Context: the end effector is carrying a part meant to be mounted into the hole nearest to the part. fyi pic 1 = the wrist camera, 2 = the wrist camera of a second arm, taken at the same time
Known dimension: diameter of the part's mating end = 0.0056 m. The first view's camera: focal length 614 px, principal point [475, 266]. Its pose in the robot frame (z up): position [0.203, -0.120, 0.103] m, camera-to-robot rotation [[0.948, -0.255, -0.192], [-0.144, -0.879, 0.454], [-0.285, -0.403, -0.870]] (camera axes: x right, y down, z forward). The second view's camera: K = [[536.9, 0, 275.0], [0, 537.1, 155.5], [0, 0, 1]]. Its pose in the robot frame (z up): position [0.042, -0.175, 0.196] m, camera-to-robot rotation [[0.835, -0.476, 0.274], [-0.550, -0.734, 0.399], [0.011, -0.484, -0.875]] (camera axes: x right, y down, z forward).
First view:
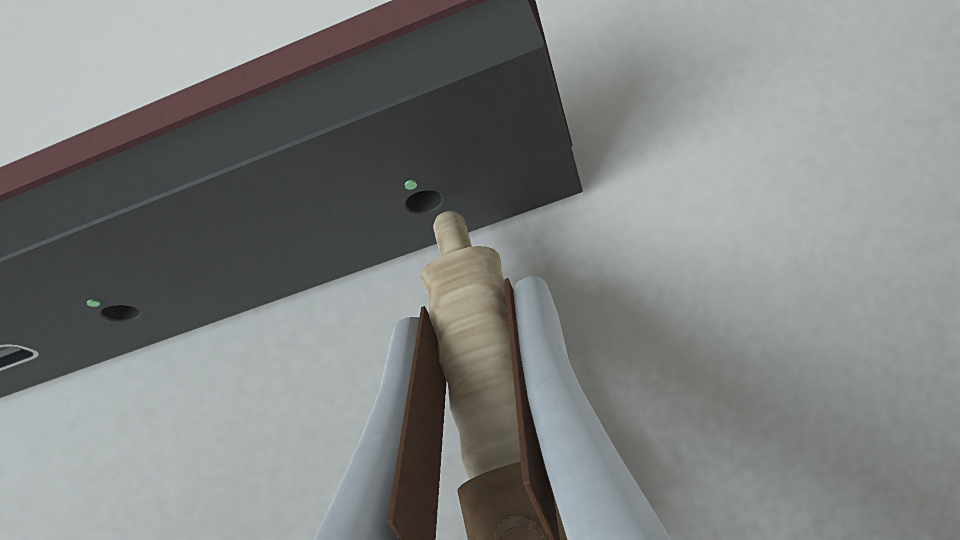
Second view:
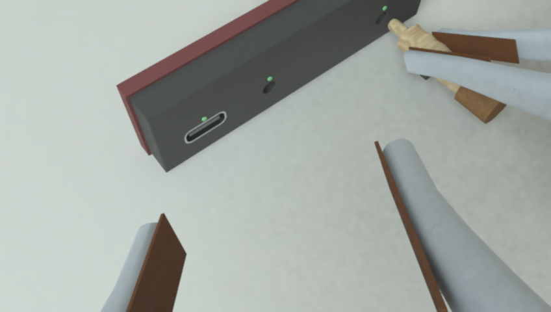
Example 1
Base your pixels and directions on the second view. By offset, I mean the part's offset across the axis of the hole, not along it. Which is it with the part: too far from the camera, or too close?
Too far from the camera, 3.4 mm.

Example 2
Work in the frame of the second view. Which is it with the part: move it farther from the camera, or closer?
Move it closer to the camera, 3.4 mm.

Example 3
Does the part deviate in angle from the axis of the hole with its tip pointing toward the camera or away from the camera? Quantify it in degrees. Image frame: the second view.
0°

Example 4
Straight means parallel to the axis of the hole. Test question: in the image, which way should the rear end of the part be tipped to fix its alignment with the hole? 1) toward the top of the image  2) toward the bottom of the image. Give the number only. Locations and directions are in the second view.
2

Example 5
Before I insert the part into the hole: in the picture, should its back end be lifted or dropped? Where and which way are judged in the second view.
Dropped
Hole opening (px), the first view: [424, 202]
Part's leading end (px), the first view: [447, 219]
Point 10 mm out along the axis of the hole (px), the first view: [434, 250]
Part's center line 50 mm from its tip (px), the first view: [526, 516]
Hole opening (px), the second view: [381, 18]
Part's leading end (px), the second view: [391, 23]
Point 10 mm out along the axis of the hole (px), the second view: [397, 31]
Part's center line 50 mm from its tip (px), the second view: [478, 91]
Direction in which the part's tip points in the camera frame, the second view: [-0.63, -0.66, 0.40]
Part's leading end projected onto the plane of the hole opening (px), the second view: [385, 18]
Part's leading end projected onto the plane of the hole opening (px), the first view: [443, 202]
